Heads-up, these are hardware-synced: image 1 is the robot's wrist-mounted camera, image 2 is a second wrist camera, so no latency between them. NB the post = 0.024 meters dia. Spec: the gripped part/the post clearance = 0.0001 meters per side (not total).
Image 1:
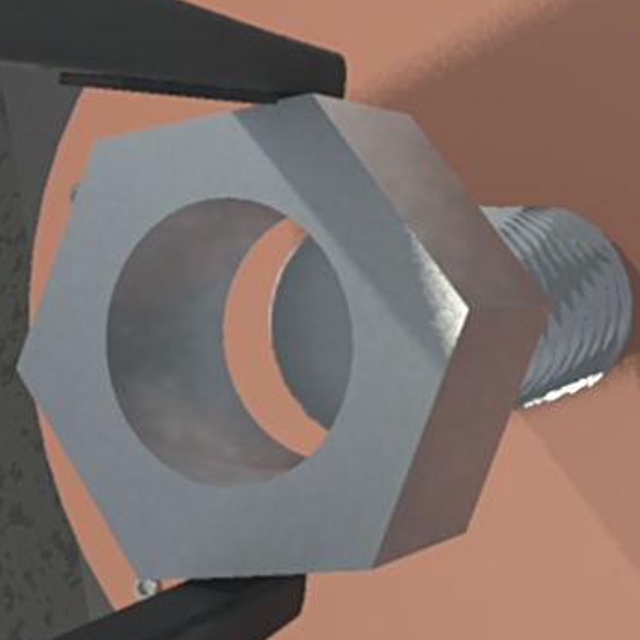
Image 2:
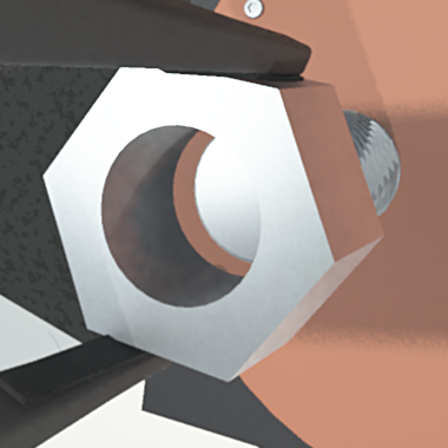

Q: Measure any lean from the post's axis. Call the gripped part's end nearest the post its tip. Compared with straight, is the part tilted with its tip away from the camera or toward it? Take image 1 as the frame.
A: It's tilted with its tip away from the camera.
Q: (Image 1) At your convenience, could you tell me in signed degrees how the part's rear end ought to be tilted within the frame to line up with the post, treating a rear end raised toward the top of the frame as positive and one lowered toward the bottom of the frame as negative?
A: -2°
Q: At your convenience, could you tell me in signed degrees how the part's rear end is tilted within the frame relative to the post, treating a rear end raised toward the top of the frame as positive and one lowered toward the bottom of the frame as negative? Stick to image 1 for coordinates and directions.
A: +2°
